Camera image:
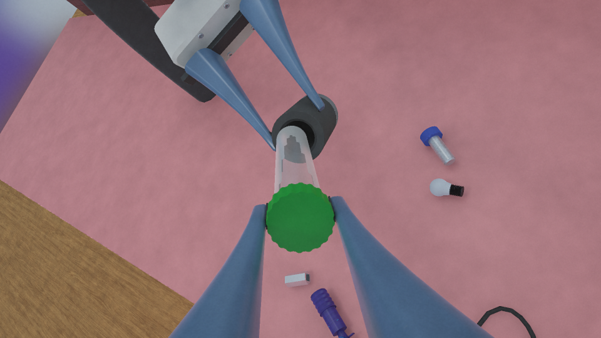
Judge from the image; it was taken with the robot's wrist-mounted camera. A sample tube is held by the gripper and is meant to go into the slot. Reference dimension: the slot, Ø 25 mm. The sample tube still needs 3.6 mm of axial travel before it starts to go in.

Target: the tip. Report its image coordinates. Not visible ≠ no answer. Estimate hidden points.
(291, 140)
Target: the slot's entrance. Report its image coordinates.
(297, 137)
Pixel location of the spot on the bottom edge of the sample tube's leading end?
(291, 153)
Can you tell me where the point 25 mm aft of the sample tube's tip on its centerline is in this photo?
(292, 150)
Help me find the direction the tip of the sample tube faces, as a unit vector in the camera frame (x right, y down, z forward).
[-0.05, -0.34, 0.94]
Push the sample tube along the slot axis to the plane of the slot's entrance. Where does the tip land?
(292, 139)
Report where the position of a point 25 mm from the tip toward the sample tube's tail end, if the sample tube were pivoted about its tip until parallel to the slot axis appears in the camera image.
(282, 151)
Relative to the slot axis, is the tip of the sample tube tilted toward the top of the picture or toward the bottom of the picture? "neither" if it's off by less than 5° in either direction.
neither
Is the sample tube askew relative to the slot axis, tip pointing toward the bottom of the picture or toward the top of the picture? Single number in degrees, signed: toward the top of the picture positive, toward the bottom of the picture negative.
-2
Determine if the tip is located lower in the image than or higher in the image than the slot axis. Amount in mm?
1 mm lower
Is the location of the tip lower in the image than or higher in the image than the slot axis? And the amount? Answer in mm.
1 mm lower
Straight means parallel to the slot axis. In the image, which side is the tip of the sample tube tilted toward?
Left
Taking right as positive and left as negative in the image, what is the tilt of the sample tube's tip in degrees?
-16°
